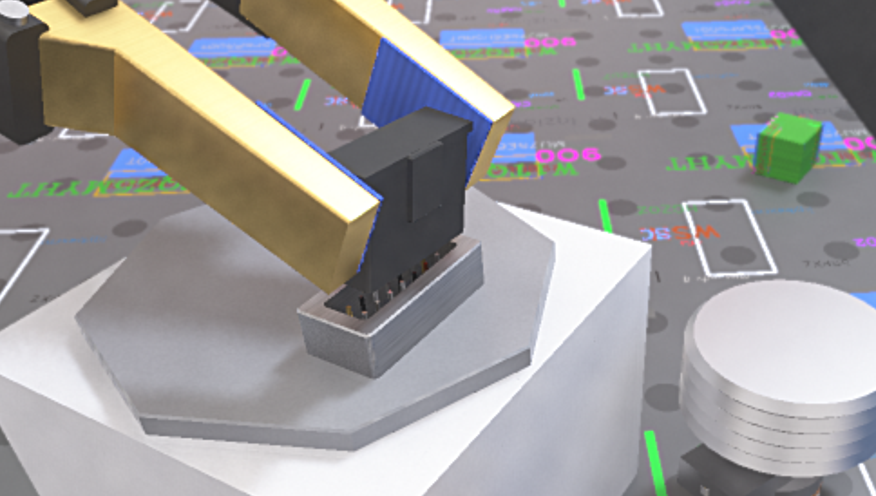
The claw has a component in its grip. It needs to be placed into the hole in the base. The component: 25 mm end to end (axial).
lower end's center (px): (399, 253)
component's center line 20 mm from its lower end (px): (398, 162)
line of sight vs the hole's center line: 58°
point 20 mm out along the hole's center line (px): (379, 187)
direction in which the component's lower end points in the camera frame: [-0.10, 0.77, 0.63]
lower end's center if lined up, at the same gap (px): (389, 250)
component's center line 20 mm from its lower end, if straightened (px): (386, 163)
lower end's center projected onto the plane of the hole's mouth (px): (402, 276)
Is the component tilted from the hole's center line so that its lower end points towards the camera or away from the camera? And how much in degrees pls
towards, 1°
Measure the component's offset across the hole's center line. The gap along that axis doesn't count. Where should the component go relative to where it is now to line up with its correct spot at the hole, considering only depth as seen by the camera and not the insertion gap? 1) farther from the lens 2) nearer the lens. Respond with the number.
1
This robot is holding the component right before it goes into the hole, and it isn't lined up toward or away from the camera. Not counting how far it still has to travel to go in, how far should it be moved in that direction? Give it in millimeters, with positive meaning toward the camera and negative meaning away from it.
-2 mm
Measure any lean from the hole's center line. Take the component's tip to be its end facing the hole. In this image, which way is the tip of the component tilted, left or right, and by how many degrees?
Left, 7 degrees
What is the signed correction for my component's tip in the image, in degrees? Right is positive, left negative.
7°
